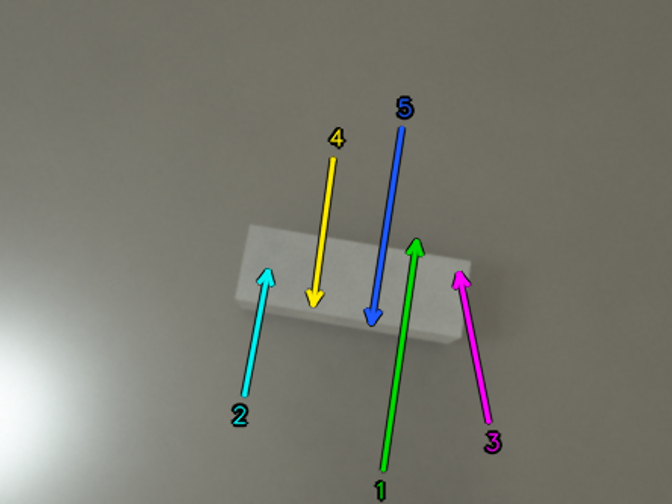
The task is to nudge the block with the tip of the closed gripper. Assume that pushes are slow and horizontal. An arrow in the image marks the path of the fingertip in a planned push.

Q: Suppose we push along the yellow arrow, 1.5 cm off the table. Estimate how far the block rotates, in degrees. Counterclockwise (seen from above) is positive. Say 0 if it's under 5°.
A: 47
